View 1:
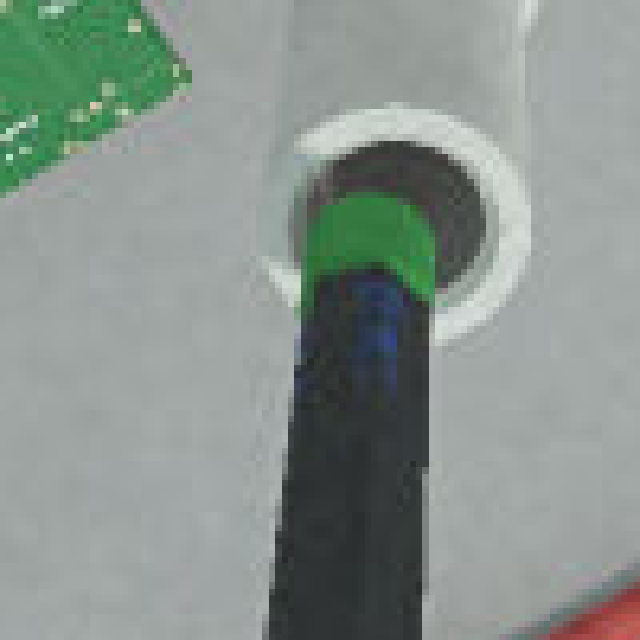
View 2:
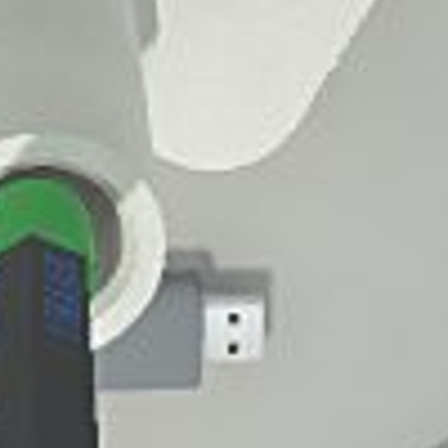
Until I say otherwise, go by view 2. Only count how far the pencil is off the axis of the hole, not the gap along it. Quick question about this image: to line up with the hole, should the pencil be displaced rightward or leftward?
It should be displaced rightward.
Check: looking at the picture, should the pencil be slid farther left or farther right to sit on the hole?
Farther right
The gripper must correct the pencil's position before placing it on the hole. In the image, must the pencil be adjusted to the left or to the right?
To the right
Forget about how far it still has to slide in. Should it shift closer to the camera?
No
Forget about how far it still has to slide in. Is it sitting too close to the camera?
Yes
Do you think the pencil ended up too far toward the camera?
Yes
